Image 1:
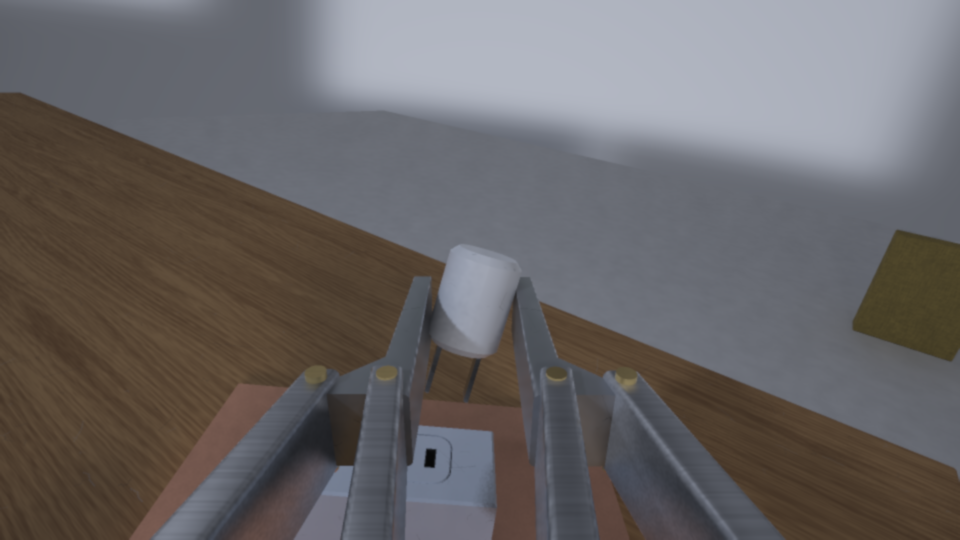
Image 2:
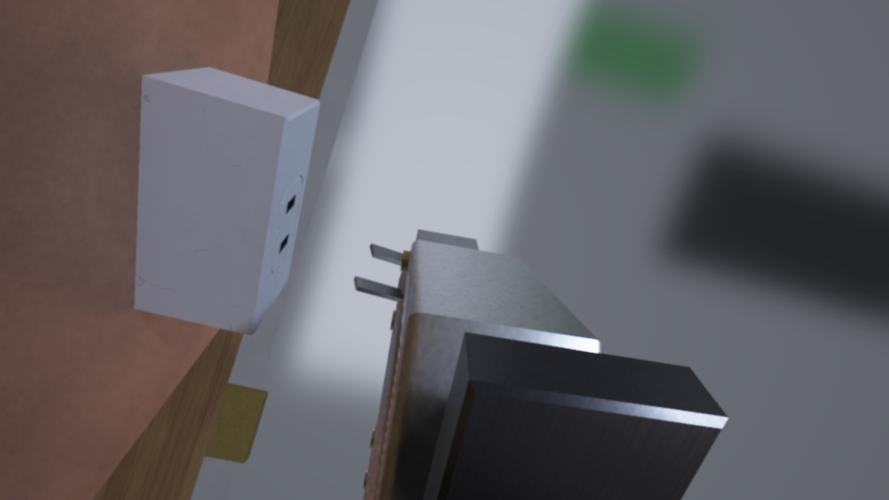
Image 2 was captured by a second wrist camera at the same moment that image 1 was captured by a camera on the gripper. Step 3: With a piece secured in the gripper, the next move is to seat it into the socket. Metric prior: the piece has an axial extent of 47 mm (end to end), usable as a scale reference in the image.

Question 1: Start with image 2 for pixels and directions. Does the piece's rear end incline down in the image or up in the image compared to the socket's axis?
Down
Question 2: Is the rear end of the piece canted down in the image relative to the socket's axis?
Yes
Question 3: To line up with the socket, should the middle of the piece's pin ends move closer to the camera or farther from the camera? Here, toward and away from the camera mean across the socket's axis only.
Closer
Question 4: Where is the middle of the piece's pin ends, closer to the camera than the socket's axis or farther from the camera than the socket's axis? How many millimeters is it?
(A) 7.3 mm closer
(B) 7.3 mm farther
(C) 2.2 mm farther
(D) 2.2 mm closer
B
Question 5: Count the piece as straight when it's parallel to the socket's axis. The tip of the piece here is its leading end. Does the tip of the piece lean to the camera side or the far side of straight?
It leans to the camera side, by 18.2°.
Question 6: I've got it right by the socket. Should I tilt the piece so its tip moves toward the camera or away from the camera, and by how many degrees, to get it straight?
Tip away from the camera, 18.2°
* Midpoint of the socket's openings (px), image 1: (411, 456)
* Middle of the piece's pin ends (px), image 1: (445, 393)
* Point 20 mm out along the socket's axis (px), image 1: (415, 408)
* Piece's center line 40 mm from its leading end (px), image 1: (481, 275)
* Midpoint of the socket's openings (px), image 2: (287, 224)
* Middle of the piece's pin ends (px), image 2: (362, 266)
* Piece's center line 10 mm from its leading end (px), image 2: (391, 275)
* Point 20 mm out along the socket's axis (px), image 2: (355, 241)
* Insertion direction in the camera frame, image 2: [-0.96, -0.26, -0.13]
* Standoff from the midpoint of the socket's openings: 23.8 mm
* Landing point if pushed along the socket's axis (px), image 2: (286, 246)
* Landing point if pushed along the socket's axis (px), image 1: (439, 450)
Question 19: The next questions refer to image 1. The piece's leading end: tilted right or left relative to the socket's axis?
Left
